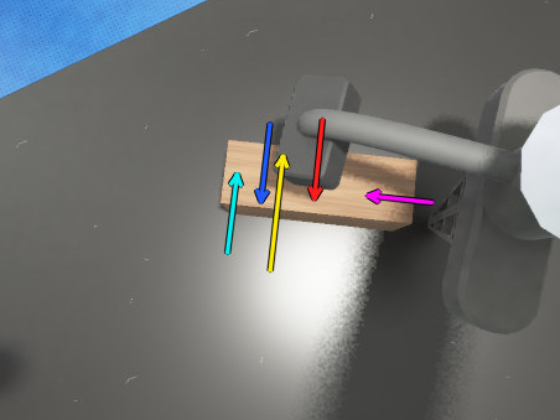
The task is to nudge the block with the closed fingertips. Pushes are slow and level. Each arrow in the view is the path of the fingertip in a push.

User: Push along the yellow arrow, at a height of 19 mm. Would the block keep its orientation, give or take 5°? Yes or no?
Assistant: No
